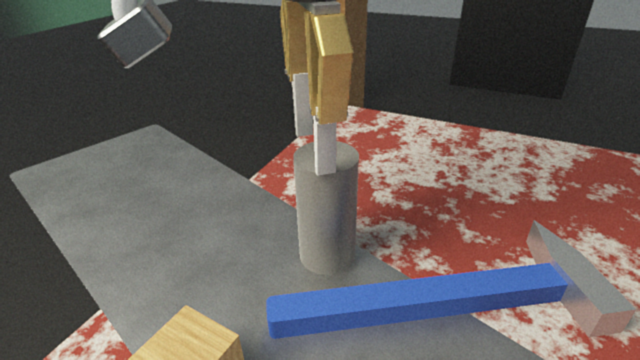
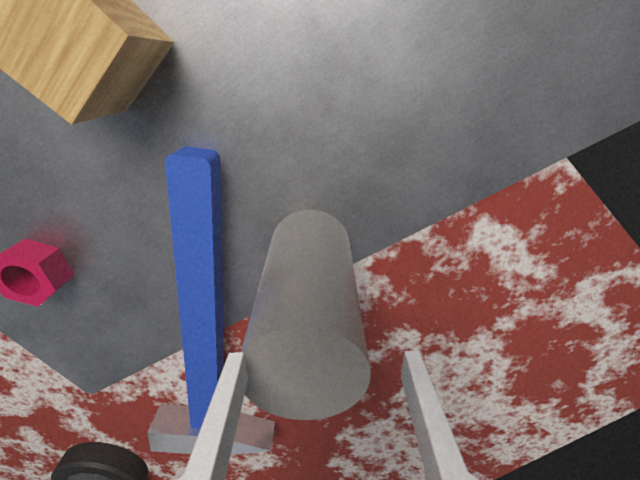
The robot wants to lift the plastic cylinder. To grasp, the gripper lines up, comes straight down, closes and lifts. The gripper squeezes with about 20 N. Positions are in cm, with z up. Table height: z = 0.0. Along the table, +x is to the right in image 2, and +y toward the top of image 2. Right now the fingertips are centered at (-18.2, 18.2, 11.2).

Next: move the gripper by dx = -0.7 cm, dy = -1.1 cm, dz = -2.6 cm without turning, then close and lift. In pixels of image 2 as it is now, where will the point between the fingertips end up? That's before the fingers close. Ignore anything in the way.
(308, 337)

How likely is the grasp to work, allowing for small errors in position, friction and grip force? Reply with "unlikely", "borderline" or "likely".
likely

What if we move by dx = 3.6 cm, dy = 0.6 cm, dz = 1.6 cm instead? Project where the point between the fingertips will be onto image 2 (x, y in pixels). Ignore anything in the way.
(428, 391)

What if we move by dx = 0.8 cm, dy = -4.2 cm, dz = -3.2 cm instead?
(337, 373)

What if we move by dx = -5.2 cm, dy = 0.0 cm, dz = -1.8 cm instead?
(206, 332)

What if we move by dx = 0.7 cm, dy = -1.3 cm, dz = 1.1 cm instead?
(343, 412)
